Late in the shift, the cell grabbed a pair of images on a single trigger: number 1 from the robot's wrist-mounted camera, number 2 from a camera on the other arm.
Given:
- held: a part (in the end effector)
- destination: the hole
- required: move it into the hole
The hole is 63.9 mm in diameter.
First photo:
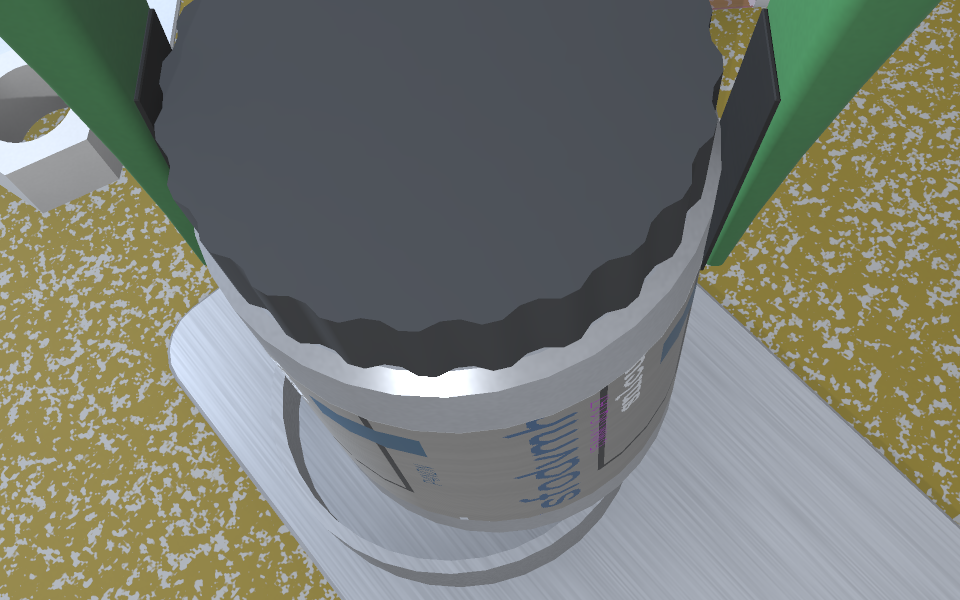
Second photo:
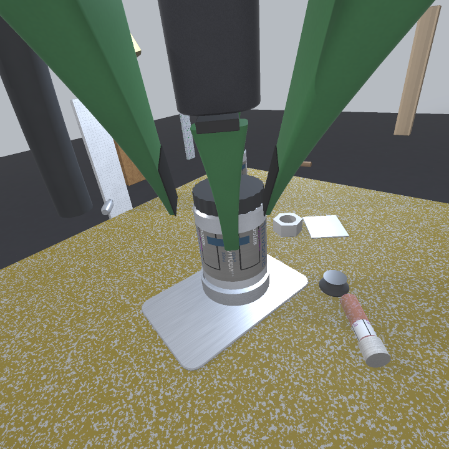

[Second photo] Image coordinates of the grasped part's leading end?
(235, 268)
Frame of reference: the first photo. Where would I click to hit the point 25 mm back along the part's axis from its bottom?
(485, 303)
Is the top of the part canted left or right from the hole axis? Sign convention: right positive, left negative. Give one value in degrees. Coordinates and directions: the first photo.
0
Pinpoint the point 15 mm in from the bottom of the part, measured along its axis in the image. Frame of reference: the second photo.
(233, 255)
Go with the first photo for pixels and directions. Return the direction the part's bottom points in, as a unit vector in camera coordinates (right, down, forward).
[0.10, 0.41, 0.91]
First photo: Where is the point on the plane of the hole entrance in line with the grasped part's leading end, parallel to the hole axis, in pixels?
(502, 377)
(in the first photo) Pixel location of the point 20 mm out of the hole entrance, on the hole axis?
(438, 343)
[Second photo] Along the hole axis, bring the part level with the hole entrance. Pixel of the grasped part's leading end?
(235, 275)
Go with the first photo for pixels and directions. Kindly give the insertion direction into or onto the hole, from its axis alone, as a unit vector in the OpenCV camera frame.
[0.10, 0.41, 0.91]
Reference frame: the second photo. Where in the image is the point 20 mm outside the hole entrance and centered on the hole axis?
(233, 253)
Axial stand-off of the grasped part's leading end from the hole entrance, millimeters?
8 mm
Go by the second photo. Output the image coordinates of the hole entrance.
(234, 269)
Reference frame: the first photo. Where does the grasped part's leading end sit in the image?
(498, 361)
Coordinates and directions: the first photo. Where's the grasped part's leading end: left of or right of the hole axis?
Right
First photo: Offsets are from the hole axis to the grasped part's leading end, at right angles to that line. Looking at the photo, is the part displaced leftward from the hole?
No
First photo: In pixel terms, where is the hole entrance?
(453, 383)
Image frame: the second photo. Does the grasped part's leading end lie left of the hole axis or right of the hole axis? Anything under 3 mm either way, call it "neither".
neither
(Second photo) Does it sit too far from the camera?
No.
